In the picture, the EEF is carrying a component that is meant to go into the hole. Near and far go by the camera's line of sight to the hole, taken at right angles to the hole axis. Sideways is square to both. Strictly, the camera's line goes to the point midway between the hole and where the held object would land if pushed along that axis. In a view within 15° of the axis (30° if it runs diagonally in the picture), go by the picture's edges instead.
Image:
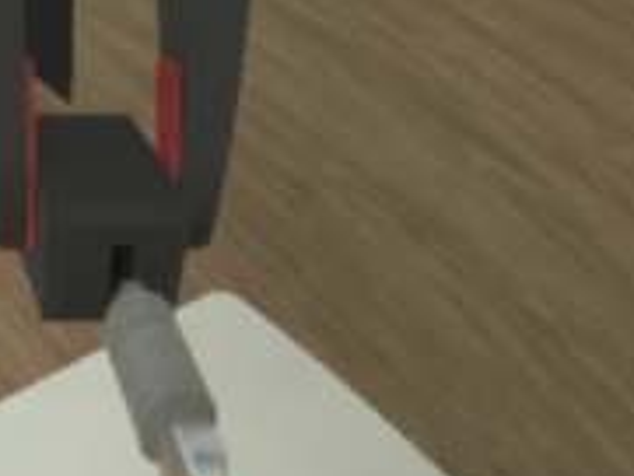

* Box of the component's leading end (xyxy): [113, 280, 139, 322]
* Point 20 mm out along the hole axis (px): [154, 341]
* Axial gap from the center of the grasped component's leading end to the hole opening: 0.4 cm
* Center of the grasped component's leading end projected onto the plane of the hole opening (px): [120, 287]
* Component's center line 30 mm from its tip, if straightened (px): [176, 425]
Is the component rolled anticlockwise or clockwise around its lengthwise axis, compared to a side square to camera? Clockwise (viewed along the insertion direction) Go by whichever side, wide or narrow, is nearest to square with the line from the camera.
Clockwise
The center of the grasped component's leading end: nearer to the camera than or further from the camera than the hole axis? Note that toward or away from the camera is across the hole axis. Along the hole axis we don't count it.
Further
